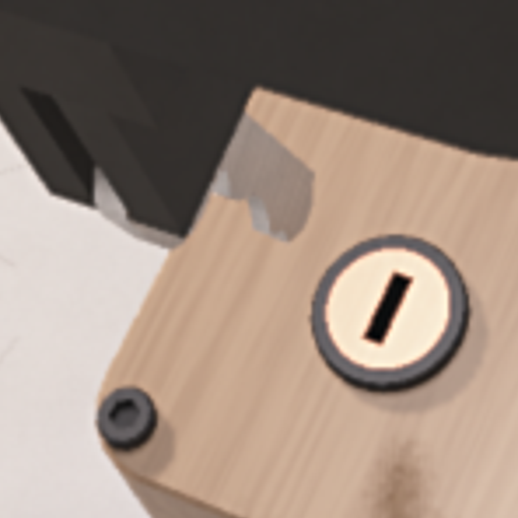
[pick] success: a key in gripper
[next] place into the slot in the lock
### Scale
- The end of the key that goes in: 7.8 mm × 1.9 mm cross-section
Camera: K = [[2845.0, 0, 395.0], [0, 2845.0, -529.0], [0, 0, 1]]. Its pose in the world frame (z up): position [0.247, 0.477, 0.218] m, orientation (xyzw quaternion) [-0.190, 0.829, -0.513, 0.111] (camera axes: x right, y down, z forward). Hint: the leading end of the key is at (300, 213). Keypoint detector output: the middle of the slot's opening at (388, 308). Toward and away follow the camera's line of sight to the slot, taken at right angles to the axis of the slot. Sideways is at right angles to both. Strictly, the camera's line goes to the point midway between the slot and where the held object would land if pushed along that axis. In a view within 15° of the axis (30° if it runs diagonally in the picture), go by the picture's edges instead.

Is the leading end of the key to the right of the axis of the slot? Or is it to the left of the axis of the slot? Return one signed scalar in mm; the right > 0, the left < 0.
-4.1
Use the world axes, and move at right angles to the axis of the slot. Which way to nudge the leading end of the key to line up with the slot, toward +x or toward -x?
+x
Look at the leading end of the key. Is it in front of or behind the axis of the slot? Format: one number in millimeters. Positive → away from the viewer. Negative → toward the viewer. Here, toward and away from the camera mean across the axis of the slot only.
-5.1
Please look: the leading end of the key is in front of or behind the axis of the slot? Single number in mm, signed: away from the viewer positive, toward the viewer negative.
-5.1
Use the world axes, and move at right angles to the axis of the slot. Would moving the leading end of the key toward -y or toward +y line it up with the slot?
-y
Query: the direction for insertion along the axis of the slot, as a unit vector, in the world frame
[-0.01, -0.43, -0.90]
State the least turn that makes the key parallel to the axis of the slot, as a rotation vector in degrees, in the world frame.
[13, 2, -1]
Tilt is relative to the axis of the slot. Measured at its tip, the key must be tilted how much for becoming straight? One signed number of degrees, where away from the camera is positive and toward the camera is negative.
-11°
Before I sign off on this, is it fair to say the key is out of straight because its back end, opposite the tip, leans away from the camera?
No
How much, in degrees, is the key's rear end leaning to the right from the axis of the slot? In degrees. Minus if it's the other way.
-8
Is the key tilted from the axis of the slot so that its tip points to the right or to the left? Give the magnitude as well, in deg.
8° right
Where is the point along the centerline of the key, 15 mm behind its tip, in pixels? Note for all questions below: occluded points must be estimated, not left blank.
(258, 179)
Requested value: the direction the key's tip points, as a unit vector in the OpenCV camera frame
[0.24, 0.44, 0.87]
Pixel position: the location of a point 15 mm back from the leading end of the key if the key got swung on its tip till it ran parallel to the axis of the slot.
(266, 144)
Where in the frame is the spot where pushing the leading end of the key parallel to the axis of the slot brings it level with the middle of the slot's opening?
(372, 364)
